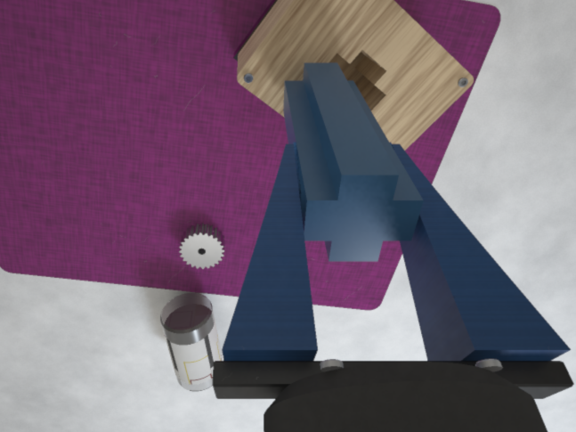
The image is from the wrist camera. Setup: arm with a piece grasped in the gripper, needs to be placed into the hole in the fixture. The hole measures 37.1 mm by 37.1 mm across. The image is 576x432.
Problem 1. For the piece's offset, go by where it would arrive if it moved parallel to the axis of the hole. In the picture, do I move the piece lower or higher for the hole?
Move it higher in the picture.

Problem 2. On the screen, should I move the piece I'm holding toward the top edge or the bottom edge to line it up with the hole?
top

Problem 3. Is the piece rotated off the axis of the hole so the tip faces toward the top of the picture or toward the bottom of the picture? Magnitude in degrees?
6° up

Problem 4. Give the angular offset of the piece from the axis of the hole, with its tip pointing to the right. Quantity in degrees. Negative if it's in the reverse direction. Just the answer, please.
1
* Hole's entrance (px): (350, 88)
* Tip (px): (317, 95)
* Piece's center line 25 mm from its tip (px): (324, 116)
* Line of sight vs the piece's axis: 24°
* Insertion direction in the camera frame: [-0.02, -0.46, 0.89]
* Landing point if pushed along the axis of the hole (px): (314, 91)
